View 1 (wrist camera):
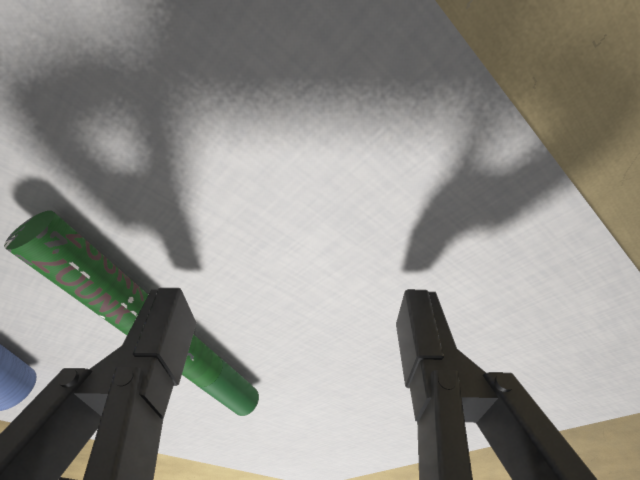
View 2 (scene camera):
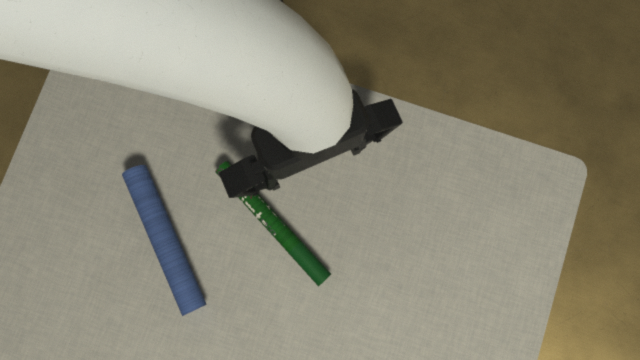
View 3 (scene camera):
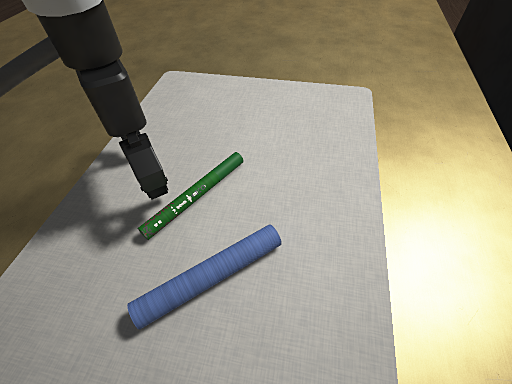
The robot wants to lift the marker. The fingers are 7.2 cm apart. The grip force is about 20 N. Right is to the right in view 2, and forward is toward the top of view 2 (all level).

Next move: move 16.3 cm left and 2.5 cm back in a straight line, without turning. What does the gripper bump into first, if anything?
The marker
